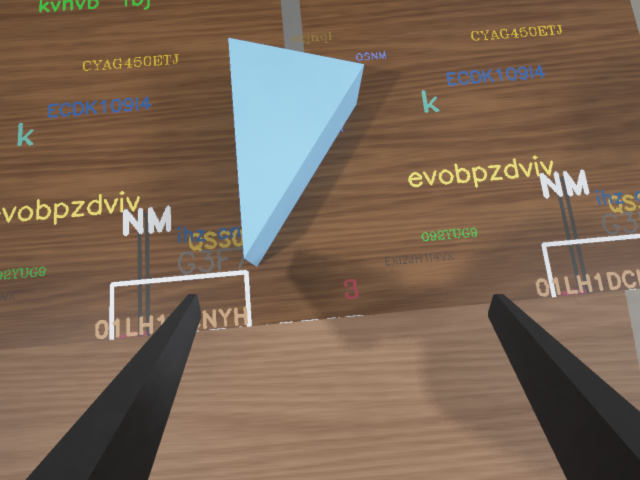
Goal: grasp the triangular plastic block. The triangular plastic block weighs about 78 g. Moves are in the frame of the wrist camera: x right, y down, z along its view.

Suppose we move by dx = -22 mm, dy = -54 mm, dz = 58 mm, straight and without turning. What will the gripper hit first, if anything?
The table
